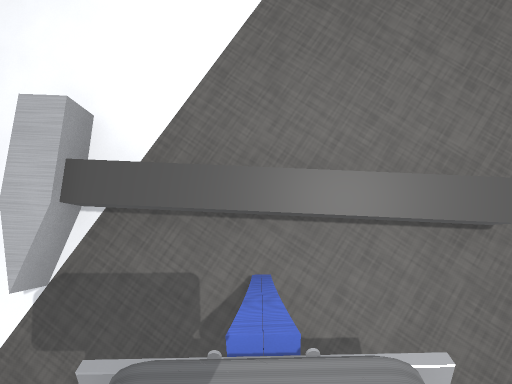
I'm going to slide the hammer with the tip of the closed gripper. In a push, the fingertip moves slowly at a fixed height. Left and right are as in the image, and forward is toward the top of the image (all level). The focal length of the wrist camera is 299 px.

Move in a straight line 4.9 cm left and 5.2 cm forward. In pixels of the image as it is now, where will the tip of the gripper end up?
[178, 186]

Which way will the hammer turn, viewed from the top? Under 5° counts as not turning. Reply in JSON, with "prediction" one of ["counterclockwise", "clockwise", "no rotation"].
{"prediction": "counterclockwise"}
